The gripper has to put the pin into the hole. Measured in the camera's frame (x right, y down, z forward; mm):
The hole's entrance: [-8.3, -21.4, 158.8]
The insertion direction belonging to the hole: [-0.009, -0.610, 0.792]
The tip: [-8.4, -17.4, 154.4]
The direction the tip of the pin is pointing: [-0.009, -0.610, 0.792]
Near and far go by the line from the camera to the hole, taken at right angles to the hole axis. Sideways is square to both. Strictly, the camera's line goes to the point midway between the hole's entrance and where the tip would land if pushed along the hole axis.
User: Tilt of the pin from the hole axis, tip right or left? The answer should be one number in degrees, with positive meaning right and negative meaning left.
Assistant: 0.0
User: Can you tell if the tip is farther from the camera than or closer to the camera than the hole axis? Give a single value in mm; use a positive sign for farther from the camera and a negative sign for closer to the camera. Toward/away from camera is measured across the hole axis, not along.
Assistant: 0.5
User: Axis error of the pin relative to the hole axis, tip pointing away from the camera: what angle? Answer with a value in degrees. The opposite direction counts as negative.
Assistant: 0.0
